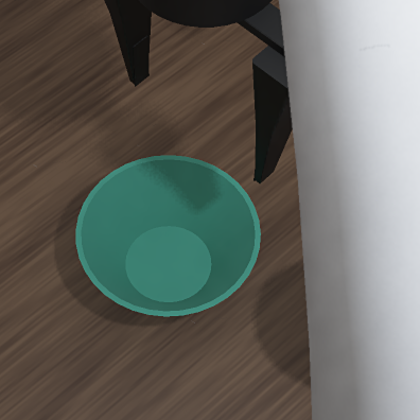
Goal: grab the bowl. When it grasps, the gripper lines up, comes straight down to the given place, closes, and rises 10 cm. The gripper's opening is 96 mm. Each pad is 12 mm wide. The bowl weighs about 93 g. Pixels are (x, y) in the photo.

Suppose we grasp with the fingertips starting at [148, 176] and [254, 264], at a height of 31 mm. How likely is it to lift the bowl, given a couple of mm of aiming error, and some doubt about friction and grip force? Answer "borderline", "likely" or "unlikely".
unlikely
